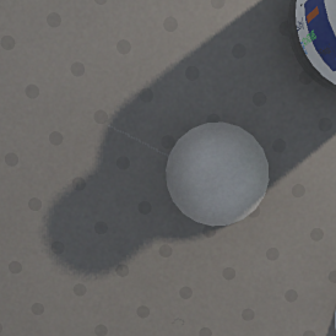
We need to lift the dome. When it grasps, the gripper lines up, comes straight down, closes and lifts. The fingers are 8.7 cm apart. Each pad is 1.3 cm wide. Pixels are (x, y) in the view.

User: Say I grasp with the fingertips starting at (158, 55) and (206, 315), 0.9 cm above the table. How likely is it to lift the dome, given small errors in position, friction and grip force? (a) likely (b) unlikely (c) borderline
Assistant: c
